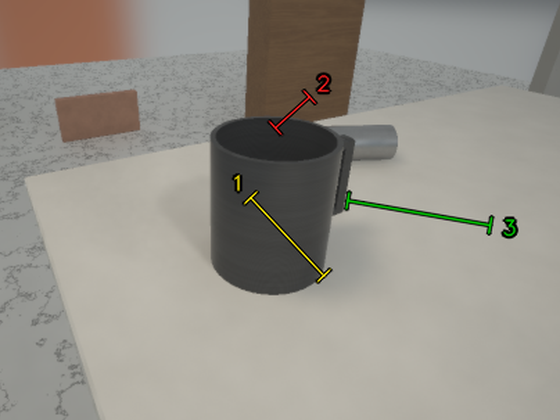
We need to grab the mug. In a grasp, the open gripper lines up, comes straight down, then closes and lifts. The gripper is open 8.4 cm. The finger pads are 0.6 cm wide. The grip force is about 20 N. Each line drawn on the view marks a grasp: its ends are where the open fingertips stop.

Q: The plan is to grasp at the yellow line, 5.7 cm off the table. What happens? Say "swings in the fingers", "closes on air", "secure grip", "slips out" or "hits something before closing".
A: secure grip
